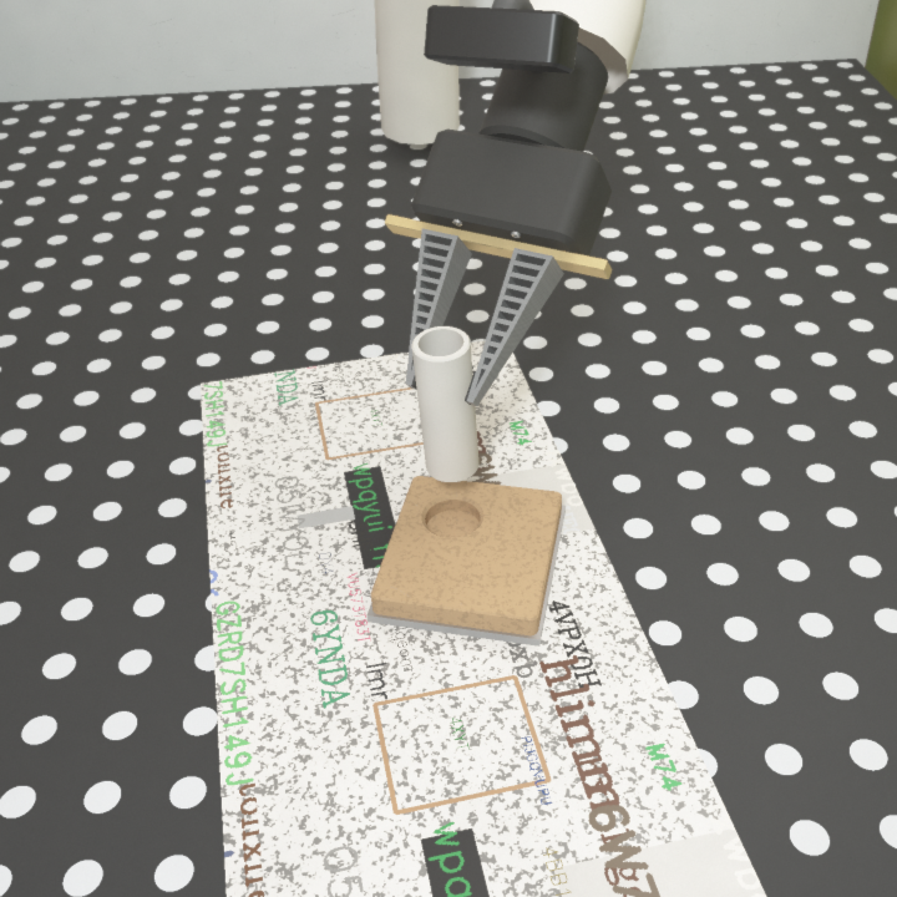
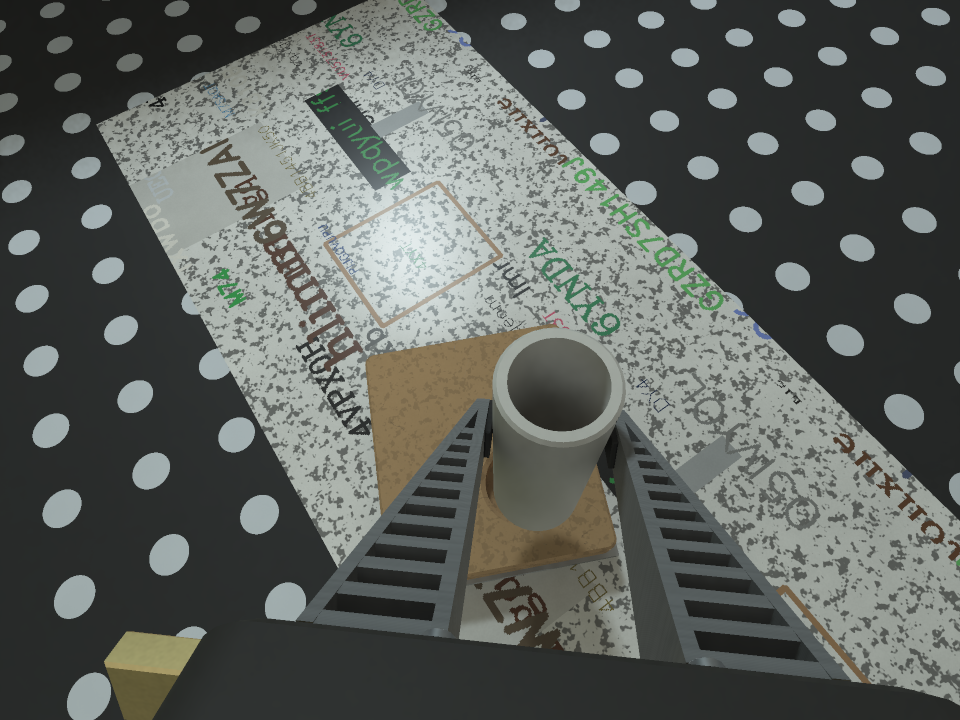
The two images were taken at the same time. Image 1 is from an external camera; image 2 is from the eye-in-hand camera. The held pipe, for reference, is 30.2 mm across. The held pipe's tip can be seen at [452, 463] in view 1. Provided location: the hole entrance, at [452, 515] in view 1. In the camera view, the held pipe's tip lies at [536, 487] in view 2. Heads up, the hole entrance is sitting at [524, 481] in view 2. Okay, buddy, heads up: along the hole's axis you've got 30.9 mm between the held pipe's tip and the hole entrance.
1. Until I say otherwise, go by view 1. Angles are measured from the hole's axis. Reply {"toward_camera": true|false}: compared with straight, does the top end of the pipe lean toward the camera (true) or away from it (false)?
{"toward_camera": true}
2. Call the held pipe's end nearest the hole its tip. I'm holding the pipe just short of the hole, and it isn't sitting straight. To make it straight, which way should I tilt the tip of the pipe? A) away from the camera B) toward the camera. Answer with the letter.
B
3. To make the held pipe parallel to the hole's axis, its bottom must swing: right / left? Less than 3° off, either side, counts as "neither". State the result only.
neither
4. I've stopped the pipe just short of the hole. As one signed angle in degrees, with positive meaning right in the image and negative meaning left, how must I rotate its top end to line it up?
2.1°
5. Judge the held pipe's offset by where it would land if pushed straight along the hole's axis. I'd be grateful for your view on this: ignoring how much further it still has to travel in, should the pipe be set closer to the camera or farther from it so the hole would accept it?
closer
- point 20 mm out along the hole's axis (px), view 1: [451, 489]
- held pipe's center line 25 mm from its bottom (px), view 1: [449, 430]
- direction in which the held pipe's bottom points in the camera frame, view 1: [0.07, 0.74, 0.67]
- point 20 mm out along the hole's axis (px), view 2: [526, 468]
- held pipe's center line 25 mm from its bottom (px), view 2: [540, 465]
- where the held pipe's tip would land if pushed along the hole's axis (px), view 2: [532, 504]
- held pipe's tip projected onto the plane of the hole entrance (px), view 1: [454, 504]
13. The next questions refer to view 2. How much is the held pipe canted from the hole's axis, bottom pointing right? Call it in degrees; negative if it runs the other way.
-0.8
